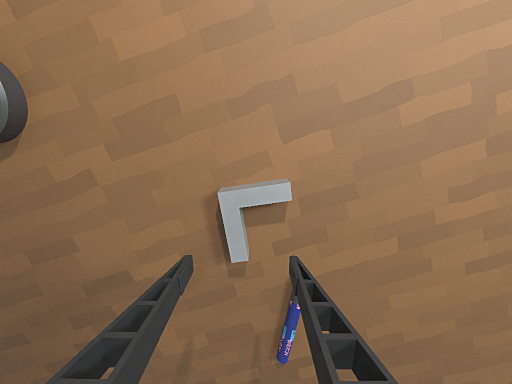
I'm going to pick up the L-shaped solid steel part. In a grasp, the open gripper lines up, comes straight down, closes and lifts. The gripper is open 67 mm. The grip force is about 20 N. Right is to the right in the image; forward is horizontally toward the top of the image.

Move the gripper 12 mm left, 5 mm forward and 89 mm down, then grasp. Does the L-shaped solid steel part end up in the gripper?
Yes.

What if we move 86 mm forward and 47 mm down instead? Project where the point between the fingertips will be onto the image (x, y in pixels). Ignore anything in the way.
(243, 136)

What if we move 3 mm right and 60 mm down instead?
(248, 227)

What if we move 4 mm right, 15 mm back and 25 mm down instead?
(248, 261)

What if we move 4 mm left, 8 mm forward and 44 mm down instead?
(240, 226)

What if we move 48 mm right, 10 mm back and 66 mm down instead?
(292, 233)

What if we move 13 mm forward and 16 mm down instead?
(242, 235)

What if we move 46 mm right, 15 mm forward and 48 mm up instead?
(335, 297)

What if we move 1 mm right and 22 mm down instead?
(244, 247)
